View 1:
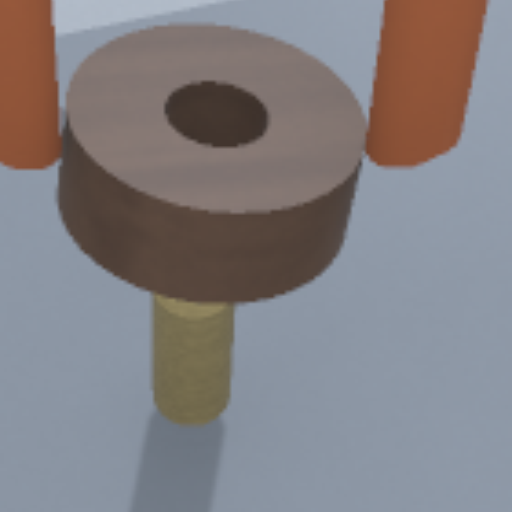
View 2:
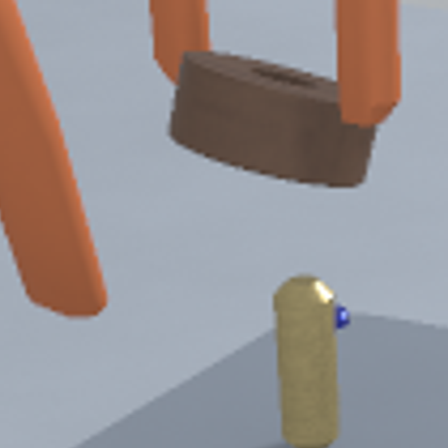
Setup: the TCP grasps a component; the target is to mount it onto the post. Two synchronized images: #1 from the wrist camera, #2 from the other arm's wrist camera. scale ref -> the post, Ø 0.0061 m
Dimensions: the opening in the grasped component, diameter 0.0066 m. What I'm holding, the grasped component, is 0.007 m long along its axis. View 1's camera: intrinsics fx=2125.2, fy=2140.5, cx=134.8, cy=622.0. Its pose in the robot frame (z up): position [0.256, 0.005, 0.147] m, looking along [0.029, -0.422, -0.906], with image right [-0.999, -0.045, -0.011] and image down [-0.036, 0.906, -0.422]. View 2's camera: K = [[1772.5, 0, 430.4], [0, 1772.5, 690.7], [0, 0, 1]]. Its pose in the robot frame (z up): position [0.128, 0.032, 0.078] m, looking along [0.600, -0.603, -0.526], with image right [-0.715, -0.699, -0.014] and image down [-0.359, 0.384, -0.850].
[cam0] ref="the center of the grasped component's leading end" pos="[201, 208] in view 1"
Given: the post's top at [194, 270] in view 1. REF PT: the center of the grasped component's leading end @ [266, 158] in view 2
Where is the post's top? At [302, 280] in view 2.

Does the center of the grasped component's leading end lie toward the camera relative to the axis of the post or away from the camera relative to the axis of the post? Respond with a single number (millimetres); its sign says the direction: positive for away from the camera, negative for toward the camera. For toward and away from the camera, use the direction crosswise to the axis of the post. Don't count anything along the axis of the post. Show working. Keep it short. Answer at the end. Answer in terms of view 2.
View 2: lower end at [266, 158], post at [302, 280]
View 1: lower end at [201, 208], post at [194, 270]
Let g be the gap along the axis, d the offset away from view 2's camera, and s the offset to the right in view 2
s ≈ -2.8 mm
In view 2 it looks 11.3 mm out along the axis: 0.95 g + 0.32 d = 11.3
In view 1 it looks 0.4 mm across the axis (right is positive): -0.75 d + 0.66 s = 0.4
Solving: g = 12.9 mm, d = -3.0 mm
Answer: -3.0
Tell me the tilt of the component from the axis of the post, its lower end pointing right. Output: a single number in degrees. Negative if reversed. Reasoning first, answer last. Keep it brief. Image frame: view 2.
Lower end at [266, 158]
10 mm back along its center line: [289, 49]
If it were straight, that would be at [259, 47]
The difference has a component of 29.3 px right
At about 10.99 px/mm, that's 29.3 / 10.99 = 2.7 mm
Its top leans asin(2.7 / 10) = 16° that way, so its lower end points left
Answer: -16
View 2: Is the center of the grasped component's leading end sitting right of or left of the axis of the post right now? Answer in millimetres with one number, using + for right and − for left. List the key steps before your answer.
Lower end at [266, 158], post at [302, 280]
Gap along the axis ≈ 12.9 mm
Pushed straight on, it lands at [275, 291]
Its miss has a component of 28.3 px left
Scale that way ≈ 10.18 px/mm
Offset = 28.3 / 10.18 = 2.8 mm
Answer: -2.8
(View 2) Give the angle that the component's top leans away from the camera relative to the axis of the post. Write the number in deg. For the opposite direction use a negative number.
6
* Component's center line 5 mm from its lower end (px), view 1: [212, 145]
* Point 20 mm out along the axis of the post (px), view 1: [198, 86]
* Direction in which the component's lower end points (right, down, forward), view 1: [-0.10, 0.64, 0.76]
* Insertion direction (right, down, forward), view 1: [0.01, 0.42, 0.91]
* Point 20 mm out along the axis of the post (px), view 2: [291, 72]
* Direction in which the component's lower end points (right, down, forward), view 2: [-0.24, 0.88, 0.41]
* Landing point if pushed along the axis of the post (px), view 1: [198, 319]
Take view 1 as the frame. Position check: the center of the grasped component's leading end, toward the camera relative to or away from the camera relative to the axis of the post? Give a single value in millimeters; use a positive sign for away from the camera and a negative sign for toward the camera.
-4.0
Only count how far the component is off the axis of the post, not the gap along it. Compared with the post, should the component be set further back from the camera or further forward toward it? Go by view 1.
Further back
